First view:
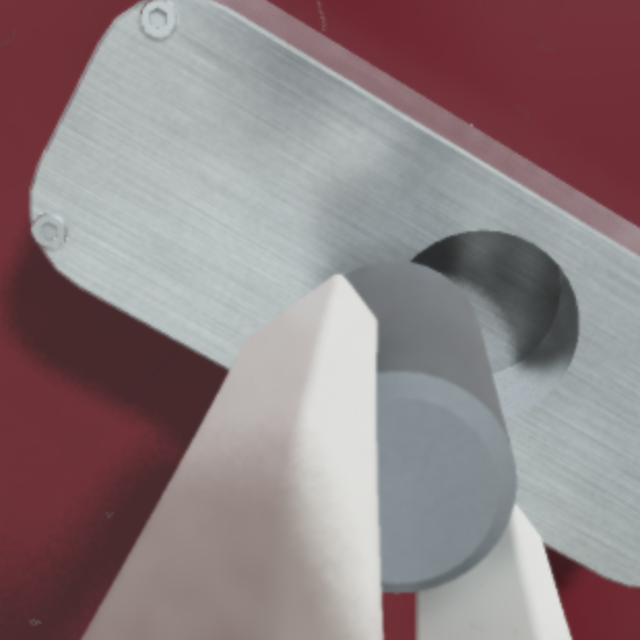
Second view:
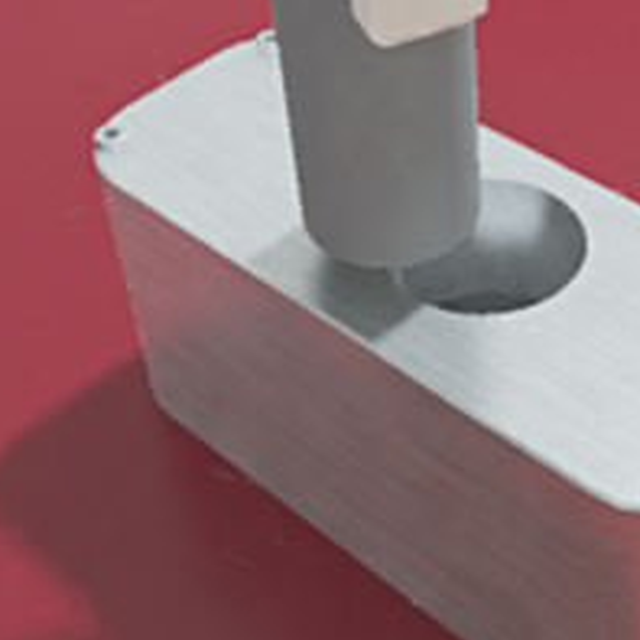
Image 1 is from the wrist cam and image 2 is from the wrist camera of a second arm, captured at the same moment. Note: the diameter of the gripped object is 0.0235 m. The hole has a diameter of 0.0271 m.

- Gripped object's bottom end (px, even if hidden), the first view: (394,343)
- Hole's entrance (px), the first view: (481,328)
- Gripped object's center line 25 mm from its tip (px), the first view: (395,400)
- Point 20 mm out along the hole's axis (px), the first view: (492,369)
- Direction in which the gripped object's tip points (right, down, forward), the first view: [-0.01, -0.33, 0.94]
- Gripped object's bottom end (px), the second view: (392,217)
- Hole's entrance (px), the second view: (484,243)
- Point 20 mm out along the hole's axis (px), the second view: (479,120)
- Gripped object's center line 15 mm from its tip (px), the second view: (383,125)
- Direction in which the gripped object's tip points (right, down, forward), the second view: [0.05, 0.78, 0.63]
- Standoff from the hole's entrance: 4 mm
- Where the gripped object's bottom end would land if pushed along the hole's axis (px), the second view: (394,239)
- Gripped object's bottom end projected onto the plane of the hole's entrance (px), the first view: (394,335)
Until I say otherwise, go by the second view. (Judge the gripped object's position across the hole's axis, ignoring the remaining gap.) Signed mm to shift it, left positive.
-12 mm
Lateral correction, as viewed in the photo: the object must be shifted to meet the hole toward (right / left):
Right
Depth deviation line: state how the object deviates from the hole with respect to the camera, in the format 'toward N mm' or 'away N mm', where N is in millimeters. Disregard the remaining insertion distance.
away 2 mm
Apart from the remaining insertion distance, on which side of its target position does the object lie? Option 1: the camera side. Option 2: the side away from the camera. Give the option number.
2
